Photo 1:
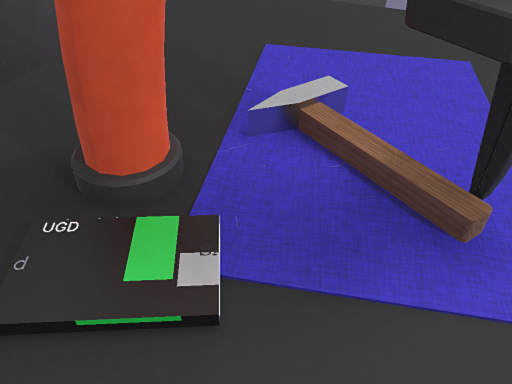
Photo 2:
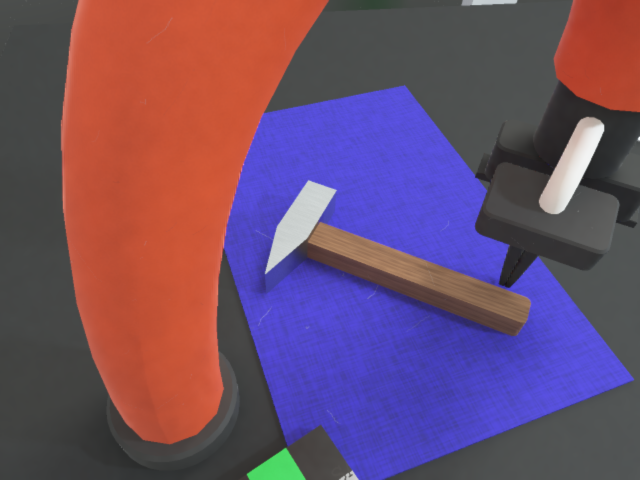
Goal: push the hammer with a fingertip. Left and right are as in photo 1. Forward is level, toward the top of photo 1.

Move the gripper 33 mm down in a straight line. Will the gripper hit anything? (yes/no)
yes
